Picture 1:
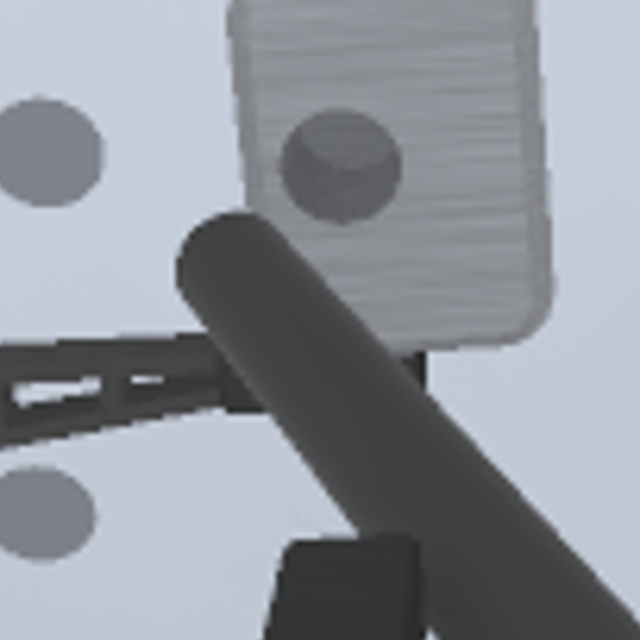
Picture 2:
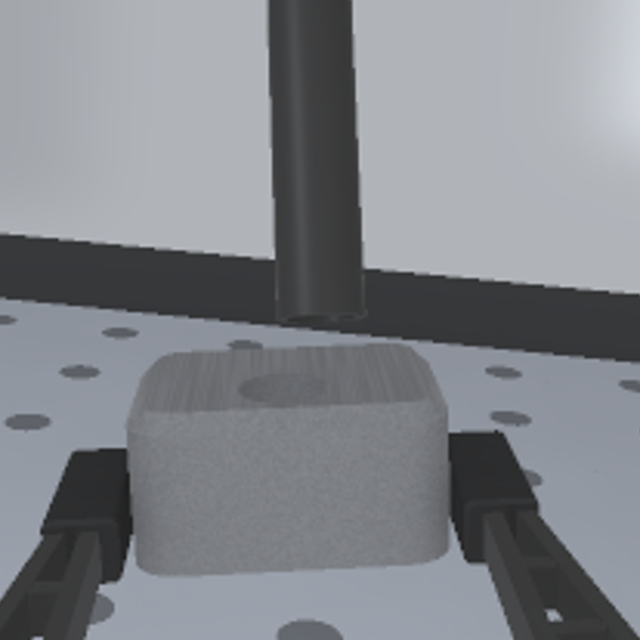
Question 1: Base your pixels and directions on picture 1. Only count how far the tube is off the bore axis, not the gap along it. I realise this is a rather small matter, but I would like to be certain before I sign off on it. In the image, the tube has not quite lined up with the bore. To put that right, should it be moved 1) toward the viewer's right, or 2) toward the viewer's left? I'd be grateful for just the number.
1

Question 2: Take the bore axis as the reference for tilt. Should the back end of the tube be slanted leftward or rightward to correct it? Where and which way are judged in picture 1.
It should be slanted leftward.

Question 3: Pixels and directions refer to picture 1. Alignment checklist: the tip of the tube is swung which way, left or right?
left

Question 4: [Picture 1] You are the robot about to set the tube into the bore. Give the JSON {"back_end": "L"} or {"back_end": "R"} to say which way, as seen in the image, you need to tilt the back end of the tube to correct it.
{"back_end": "L"}

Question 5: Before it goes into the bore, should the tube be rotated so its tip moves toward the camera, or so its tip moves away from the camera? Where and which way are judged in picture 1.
It should be rotated so its tip moves toward the camera.

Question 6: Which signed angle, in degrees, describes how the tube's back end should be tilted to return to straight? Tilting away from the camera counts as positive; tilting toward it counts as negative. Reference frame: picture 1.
+7°

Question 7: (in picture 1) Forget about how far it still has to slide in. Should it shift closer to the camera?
Yes

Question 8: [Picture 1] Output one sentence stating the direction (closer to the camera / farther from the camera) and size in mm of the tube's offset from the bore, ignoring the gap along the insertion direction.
The tube is 7 mm farther from the camera.

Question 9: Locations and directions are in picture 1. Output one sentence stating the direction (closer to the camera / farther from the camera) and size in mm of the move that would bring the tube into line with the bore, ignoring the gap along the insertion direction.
Move it 7 mm closer to the camera.
